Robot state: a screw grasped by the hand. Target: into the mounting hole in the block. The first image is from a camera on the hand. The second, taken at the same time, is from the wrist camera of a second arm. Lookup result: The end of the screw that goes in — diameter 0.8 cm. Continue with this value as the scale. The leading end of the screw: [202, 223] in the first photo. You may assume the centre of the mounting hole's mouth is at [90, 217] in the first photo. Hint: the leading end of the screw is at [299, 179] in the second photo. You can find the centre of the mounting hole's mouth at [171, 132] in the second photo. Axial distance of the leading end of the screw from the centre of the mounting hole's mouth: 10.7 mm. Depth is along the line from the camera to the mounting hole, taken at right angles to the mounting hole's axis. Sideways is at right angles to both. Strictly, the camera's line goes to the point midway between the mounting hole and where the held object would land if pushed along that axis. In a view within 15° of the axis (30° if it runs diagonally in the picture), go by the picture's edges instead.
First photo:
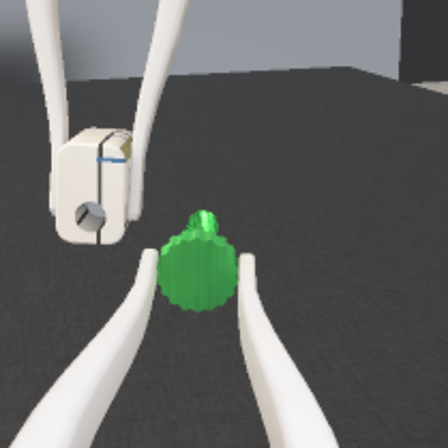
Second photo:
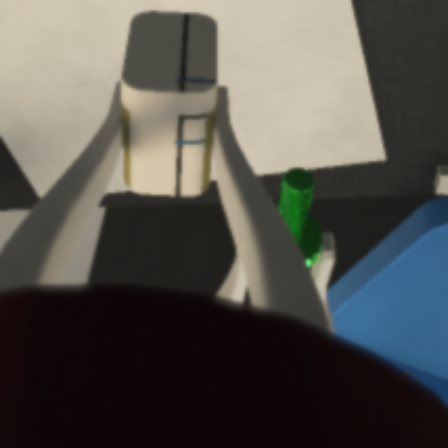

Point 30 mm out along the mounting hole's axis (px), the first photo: [67, 248]
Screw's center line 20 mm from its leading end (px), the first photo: [199, 256]
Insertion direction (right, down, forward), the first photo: [0.04, -0.25, 0.97]
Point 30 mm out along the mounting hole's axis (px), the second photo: [169, 215]
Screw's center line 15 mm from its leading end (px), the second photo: [291, 212]
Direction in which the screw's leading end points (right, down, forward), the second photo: [0.01, -0.73, -0.69]
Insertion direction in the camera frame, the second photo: [0.02, -0.81, -0.58]
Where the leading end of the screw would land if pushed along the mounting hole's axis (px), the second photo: [304, 147]
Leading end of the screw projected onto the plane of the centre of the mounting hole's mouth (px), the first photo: [204, 213]
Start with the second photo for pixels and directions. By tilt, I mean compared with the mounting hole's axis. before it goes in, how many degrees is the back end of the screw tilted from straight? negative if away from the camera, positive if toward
-8°
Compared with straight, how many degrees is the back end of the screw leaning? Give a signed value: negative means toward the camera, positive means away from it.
+8°
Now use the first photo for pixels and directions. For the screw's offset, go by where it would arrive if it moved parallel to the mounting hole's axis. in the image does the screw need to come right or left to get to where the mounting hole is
left
